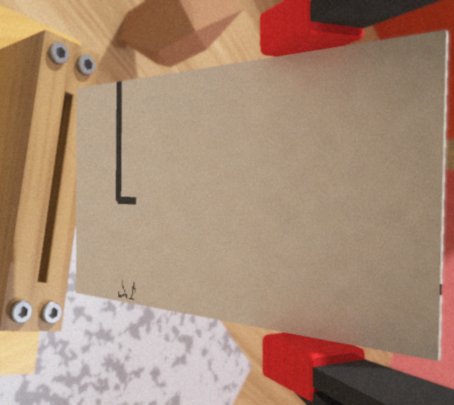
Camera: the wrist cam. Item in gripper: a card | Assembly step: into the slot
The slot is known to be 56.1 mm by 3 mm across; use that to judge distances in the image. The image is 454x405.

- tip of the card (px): (76, 191)
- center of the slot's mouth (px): (56, 186)
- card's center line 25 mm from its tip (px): (150, 192)
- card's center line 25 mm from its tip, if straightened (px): (140, 189)
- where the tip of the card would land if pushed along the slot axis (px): (44, 191)
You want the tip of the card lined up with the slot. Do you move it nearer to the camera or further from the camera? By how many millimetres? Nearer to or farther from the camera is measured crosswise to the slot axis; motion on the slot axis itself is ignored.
3.9 mm further
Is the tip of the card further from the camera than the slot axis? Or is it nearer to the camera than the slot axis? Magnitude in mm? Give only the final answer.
3.9 mm nearer
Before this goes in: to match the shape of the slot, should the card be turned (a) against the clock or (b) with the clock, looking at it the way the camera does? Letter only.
b
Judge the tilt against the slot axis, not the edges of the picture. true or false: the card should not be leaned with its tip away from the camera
false
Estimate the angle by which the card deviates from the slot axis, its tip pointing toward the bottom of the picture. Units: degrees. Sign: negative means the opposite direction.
-2
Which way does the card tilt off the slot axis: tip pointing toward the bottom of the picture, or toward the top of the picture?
up
